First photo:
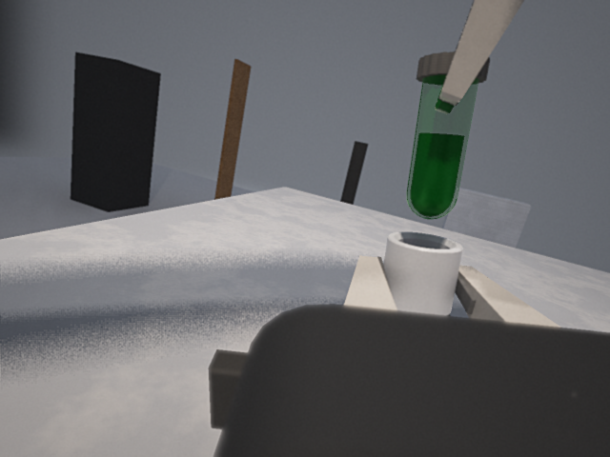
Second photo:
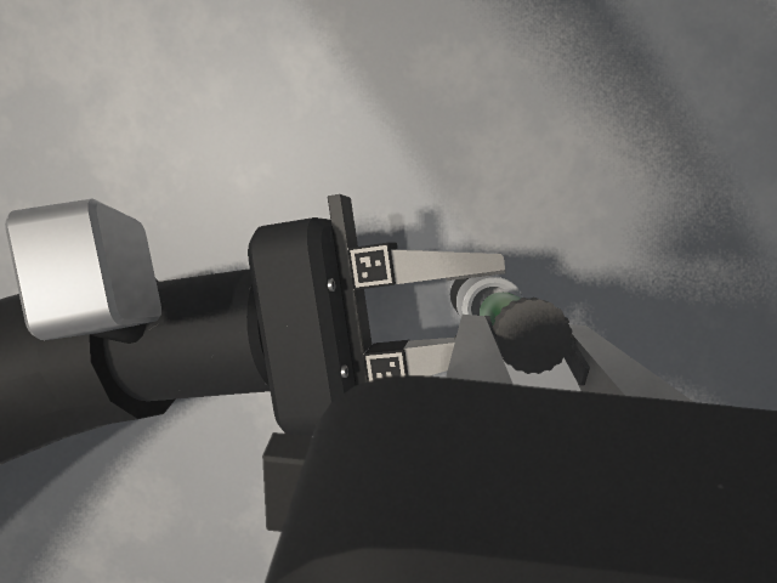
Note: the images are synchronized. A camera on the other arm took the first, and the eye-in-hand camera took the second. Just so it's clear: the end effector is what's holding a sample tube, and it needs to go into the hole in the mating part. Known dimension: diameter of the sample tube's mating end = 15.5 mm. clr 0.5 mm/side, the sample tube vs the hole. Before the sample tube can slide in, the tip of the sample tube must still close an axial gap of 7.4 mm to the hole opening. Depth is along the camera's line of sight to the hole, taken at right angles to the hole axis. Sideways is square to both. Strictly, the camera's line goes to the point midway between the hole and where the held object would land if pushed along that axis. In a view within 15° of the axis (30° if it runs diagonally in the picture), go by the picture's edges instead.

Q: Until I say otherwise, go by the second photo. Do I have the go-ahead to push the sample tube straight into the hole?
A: Yes. It's lined up and straight, so slide it straight in.
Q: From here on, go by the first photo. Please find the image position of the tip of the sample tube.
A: x=427, y=218
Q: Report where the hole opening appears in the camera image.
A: x=424, y=240
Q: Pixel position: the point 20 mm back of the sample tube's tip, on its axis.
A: x=437, y=155
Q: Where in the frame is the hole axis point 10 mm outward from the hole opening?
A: x=429, y=210
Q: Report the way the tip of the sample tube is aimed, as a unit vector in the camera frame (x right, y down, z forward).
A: [-0.08, 0.97, 0.24]
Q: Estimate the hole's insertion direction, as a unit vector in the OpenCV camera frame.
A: [-0.08, 0.97, 0.23]
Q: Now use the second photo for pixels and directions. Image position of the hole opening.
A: x=493, y=308
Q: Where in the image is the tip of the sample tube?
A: x=497, y=311
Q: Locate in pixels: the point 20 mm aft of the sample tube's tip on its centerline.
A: x=510, y=320
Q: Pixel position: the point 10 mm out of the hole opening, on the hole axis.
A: x=499, y=312
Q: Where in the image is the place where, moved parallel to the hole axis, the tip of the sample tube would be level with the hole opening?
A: x=493, y=308
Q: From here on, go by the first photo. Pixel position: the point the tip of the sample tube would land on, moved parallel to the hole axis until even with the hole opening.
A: x=424, y=240
